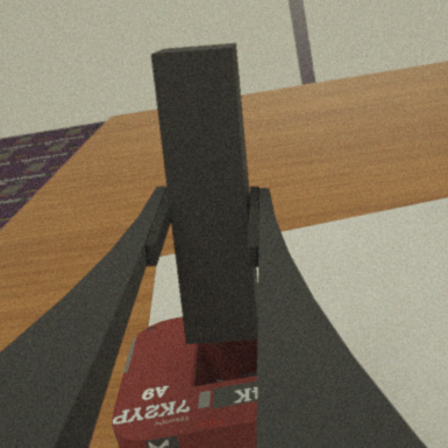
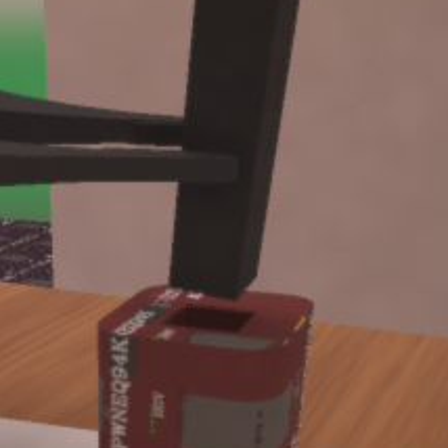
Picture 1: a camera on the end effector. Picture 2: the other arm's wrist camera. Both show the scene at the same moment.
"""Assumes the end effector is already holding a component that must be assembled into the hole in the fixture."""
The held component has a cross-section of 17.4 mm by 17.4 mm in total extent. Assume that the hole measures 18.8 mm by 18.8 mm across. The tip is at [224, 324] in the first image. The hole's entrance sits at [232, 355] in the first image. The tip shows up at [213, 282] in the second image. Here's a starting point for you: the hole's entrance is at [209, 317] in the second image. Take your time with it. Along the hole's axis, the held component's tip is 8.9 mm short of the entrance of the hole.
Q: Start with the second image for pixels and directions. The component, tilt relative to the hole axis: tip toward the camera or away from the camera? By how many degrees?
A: Away, 7°

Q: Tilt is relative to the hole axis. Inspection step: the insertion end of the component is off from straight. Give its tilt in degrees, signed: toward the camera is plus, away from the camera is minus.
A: -7°

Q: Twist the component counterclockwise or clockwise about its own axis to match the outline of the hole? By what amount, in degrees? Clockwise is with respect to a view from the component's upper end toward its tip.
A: Counterclockwise, 2°
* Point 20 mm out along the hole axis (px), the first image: [216, 286]
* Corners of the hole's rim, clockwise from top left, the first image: [197, 340], [267, 327], [270, 371], [193, 385]
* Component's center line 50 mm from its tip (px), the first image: [204, 127]
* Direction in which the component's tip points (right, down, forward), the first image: [0.08, 0.97, 0.24]
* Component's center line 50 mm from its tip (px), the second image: [240, 61]
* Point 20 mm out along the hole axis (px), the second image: [214, 237]
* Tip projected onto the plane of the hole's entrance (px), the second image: [211, 317]
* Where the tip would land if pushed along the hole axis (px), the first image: [231, 354]

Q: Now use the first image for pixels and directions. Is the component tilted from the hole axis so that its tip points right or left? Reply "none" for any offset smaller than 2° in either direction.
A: Left
